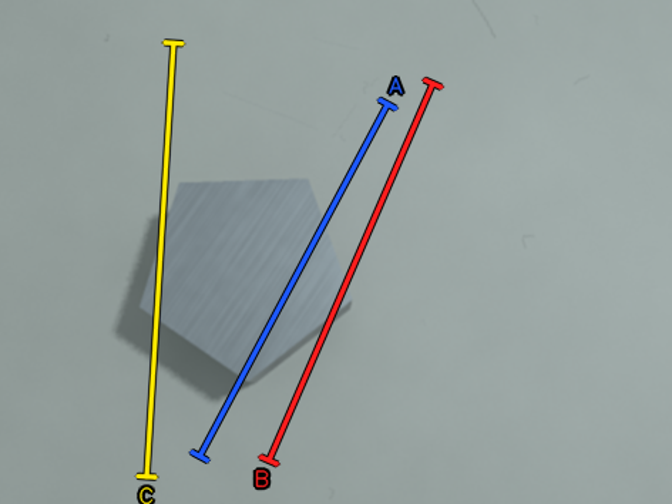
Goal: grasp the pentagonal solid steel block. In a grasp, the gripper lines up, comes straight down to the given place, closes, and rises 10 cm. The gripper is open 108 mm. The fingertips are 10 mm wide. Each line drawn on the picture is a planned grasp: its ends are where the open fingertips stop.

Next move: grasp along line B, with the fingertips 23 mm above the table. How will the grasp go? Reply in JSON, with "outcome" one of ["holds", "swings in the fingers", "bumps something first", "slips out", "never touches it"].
{"outcome": "slips out"}
